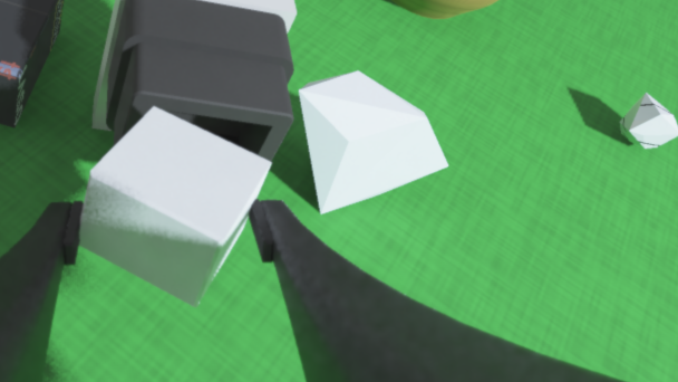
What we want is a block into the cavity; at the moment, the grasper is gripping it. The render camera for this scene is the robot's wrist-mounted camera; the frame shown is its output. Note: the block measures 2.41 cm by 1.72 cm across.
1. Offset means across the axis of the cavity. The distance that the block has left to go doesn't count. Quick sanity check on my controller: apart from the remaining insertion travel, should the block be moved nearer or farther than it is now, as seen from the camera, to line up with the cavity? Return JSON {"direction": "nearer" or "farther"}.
{"direction": "farther"}

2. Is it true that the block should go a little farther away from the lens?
Yes

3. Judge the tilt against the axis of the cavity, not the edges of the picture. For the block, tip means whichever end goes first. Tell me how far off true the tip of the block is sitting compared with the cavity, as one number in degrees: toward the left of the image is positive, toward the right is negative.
-24°

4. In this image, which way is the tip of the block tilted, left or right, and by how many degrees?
Right, 24 degrees

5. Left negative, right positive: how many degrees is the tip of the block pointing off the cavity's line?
24°

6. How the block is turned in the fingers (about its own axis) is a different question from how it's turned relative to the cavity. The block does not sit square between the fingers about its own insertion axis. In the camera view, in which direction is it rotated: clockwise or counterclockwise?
Clockwise

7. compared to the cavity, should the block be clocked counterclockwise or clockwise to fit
clockwise

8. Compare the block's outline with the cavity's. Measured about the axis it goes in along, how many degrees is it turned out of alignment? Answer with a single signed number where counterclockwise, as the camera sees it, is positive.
+2 degrees

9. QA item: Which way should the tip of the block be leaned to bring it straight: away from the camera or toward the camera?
The tip should be leaned 19° toward the camera.

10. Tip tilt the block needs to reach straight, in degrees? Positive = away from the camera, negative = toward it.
-19°

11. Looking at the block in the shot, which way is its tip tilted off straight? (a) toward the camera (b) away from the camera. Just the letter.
b
